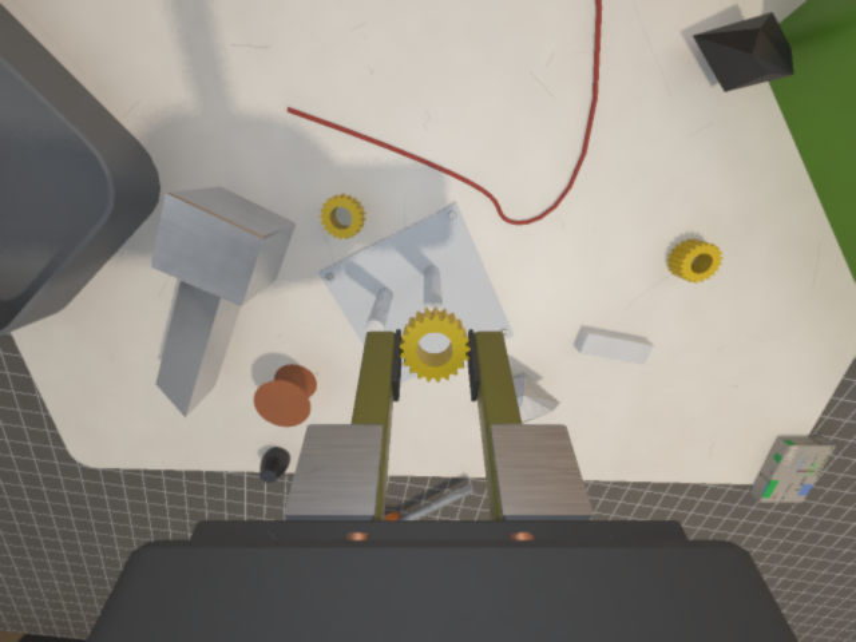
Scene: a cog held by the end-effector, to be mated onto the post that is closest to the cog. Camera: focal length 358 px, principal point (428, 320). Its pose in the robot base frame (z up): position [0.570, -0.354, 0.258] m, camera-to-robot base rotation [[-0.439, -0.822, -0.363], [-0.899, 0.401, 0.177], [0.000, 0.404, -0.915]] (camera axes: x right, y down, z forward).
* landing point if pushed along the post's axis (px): (432, 297)

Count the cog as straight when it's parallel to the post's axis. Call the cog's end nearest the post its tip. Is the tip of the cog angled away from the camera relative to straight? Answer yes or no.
yes

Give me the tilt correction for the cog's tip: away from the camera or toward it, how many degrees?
Toward the camera, 9°
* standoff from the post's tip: 45.1 mm

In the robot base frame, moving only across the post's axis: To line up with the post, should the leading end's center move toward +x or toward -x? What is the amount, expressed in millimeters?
2.3 mm -x
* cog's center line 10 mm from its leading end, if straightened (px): (434, 350)
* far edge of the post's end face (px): (433, 311)
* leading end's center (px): (434, 337)

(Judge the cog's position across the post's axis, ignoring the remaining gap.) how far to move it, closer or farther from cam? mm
farther, 2.6 mm

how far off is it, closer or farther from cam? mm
closer, 2.6 mm
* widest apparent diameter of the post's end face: 20 px
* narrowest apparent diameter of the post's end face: 18 px

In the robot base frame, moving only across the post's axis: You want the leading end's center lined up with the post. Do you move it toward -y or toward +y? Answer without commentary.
+y
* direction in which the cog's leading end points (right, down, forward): [0.01, -0.26, 0.97]
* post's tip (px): (432, 302)

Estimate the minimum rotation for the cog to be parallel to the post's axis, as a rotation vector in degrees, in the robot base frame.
[-3, -8, 0]
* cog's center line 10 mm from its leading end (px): (434, 346)

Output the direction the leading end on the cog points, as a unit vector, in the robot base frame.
[-0.14, 0.06, -0.99]
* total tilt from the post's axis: 9 degrees
